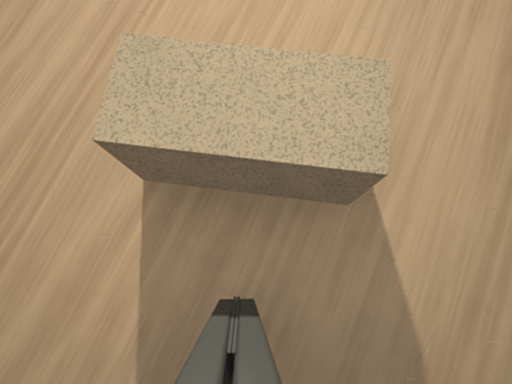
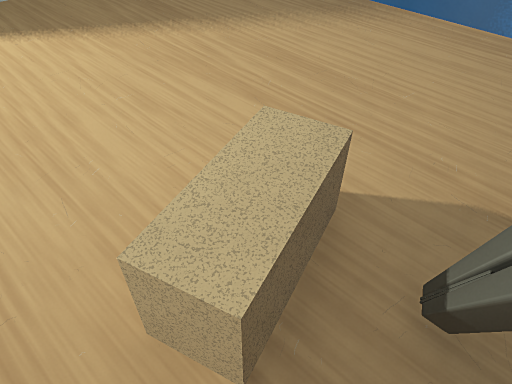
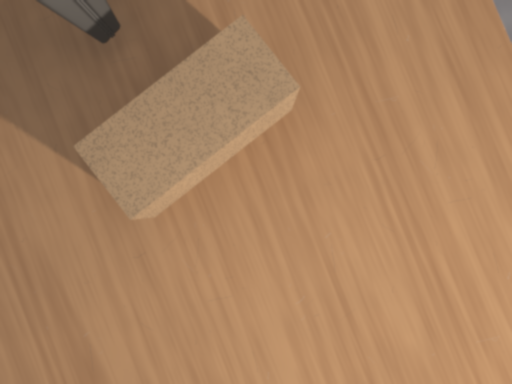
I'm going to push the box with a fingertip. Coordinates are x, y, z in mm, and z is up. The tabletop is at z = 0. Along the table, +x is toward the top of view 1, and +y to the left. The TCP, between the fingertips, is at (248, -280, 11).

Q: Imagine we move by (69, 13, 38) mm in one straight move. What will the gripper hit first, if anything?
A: The box

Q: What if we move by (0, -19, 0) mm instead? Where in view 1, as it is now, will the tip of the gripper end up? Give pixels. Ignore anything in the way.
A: (283, 311)

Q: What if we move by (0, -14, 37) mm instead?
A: (273, 325)

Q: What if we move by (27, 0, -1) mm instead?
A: (238, 246)

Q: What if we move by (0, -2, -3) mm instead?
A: (242, 309)

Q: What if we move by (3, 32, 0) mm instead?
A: (161, 304)

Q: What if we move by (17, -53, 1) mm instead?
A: (362, 269)
